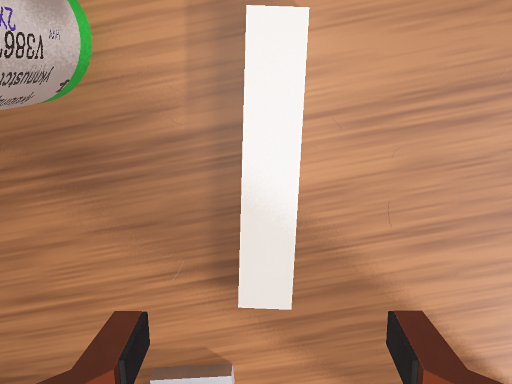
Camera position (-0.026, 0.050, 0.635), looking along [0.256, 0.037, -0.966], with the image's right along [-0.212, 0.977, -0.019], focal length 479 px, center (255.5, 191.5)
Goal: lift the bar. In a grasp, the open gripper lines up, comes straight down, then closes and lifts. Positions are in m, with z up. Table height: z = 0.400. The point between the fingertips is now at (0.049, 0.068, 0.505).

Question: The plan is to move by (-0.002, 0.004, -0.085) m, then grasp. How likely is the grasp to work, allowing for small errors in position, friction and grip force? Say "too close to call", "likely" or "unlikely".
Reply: too close to call
